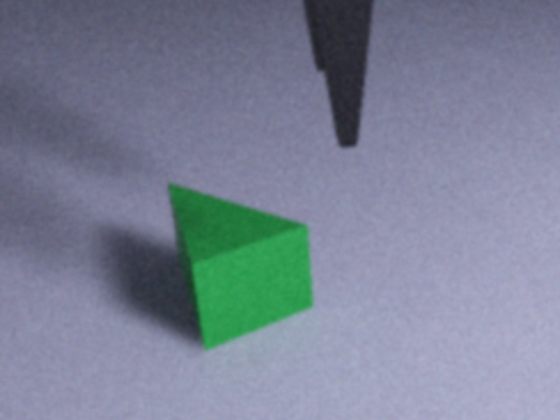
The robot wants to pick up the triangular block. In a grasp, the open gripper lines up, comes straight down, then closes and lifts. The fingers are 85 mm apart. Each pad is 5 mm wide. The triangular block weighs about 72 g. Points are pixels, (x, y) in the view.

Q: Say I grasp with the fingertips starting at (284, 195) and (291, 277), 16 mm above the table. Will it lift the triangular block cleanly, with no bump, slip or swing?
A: No.
